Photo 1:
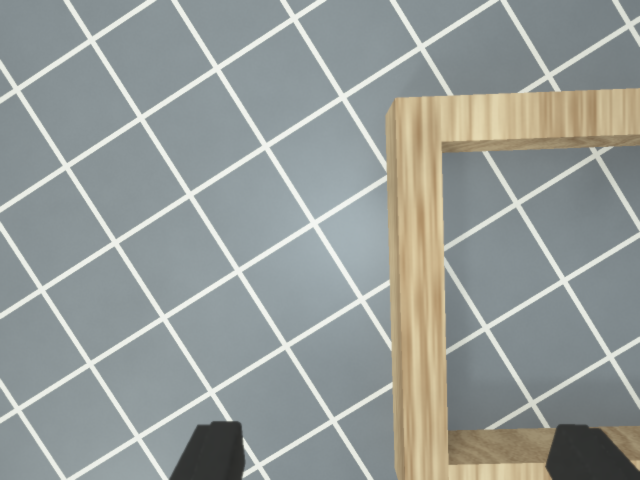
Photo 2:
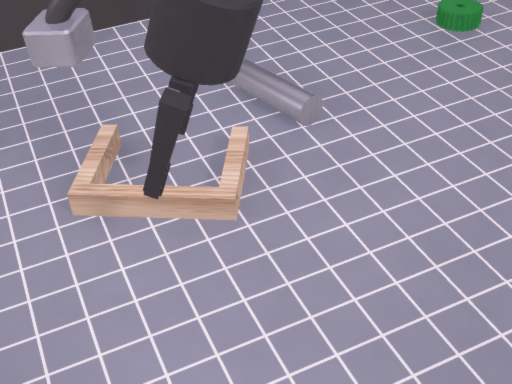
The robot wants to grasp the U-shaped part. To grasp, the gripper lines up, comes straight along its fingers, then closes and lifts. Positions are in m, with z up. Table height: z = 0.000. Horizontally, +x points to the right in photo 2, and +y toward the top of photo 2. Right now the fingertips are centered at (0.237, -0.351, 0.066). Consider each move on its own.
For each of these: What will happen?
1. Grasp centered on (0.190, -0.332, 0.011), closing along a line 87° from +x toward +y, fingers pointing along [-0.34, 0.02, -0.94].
It's held firmly, and lifts cleanly.
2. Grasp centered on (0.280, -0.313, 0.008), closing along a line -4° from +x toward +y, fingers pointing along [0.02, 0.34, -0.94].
It's held firmly, and lifts cleanly.
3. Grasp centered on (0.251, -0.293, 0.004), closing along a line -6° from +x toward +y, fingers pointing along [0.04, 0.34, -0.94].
A finger hits the U-shaped part on the way in.
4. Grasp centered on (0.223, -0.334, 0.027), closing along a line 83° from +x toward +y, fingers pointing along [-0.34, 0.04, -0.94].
The fingers miss it, and close on air.
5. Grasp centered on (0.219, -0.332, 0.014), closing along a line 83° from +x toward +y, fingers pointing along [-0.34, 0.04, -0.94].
It's held firmly, and lifts cleanly.
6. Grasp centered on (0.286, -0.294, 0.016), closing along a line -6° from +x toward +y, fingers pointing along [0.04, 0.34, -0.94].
It's held firmly, and lifts cleanly.
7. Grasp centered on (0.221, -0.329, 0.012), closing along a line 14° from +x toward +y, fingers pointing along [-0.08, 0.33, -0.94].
A finger hits the U-shaped part on the way in.
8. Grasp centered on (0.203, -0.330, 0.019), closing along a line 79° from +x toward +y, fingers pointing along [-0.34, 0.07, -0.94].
It's held firmly, and lifts cleanly.
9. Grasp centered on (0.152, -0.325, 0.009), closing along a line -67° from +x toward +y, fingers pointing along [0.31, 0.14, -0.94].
It slips out as the fingers close.
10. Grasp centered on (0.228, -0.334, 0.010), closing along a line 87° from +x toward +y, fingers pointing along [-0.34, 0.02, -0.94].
It's held firmly, and lifts cleanly.
